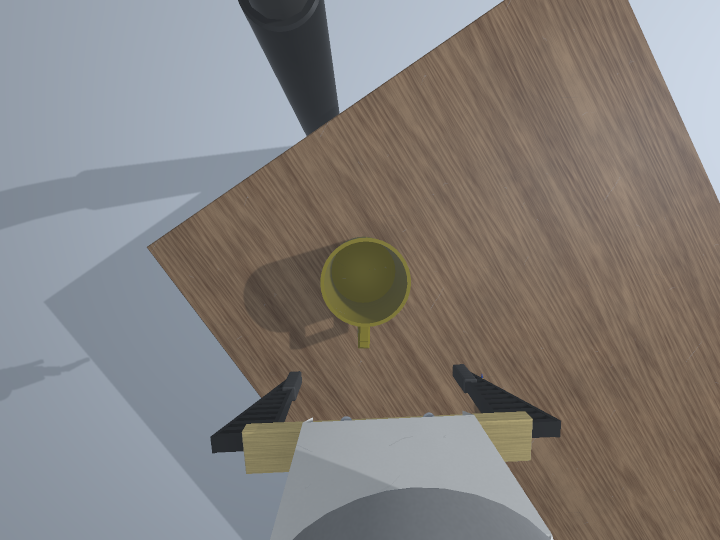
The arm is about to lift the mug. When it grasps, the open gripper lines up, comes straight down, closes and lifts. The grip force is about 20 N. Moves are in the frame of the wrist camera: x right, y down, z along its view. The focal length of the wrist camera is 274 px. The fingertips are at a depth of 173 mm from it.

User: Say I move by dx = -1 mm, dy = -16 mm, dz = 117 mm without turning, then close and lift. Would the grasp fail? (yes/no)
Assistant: no
